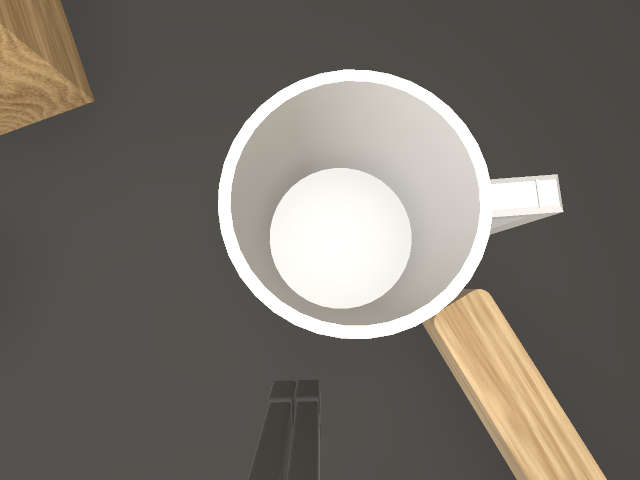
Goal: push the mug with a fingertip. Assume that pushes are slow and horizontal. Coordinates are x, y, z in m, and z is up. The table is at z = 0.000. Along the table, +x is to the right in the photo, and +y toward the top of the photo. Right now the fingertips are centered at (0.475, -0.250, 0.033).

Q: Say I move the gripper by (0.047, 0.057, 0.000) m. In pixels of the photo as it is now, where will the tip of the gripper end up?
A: (413, 255)

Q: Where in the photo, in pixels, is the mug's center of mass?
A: (359, 225)

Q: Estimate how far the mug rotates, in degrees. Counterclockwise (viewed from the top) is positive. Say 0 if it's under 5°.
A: 31

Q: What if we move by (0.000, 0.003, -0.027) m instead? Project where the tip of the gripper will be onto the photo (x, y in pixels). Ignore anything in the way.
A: (300, 377)

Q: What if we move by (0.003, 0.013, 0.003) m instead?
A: (305, 368)
